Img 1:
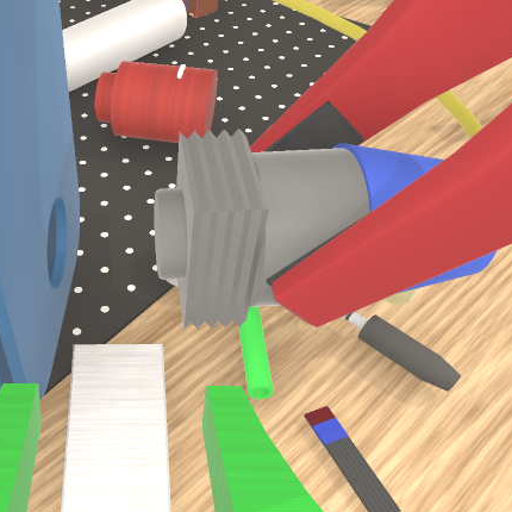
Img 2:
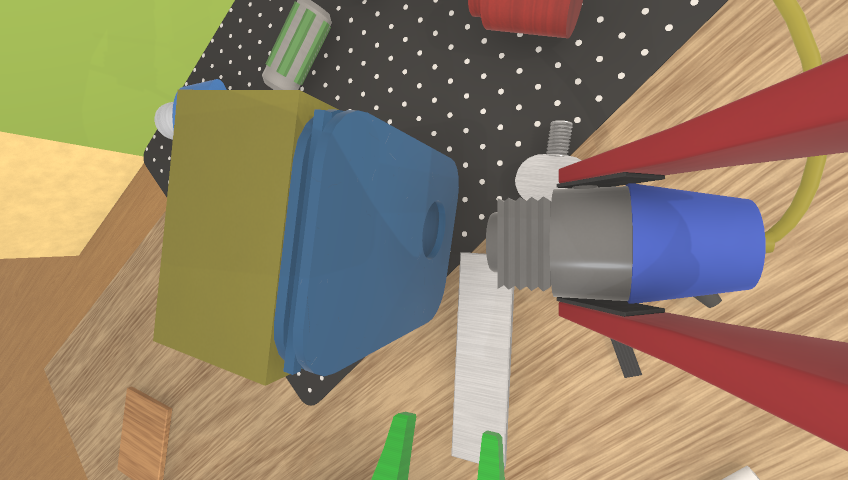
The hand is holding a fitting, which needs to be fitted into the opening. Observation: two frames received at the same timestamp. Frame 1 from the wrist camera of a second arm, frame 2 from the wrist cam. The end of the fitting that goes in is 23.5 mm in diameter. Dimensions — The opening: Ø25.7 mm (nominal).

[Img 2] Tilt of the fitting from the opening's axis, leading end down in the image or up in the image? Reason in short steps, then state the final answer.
Leading end at (492, 242)
50 mm back along its center line: (638, 243)
If it were straight, that would be at (636, 265)
The difference has a component of 21.8 px up in the image
At about 2.94 px/mm, that's 21.8 / 2.94 = 7.4 mm
Its back end leans asin(7.4 / 50) = 9° that way, so its leading end points down in the image
Answer: down

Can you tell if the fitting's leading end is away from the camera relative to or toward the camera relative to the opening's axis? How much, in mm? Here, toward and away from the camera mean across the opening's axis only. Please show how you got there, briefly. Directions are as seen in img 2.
Img 2: leading end at (492, 242), opening at (434, 230)
Img 1: leading end at (157, 234), opening at (57, 243)
Let g be the gap along the axis, d the offset away from img 2's camera, and s the offset downward in img 2
s ≈ 1.2 mm
In img 2 it looks 23.1 mm out along the axis: 0.93 g + 0.36 d = 23.1
In img 1 it looks -3.5 mm across the axis (down is positive): 0.75 d + 0.66 s = -3.5
Solving: g = 27.1 mm, d = -5.7 mm
Answer: toward, 5.7 mm

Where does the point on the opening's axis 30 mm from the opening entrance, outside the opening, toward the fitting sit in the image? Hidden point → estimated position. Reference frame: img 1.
(168, 249)

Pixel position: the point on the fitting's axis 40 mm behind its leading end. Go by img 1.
(312, 227)

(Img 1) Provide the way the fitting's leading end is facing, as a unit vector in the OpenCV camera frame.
[-1.00, 0.05, 0.02]

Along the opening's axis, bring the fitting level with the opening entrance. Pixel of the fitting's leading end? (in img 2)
(429, 232)

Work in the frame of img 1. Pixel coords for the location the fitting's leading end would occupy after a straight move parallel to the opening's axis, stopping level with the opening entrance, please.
(54, 229)

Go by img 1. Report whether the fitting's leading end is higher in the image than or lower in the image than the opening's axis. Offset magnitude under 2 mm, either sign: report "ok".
higher

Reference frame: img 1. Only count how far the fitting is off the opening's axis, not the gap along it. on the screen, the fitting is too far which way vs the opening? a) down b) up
b

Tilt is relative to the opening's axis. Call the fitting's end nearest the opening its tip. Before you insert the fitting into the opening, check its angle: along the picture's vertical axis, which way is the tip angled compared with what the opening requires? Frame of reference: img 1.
Down
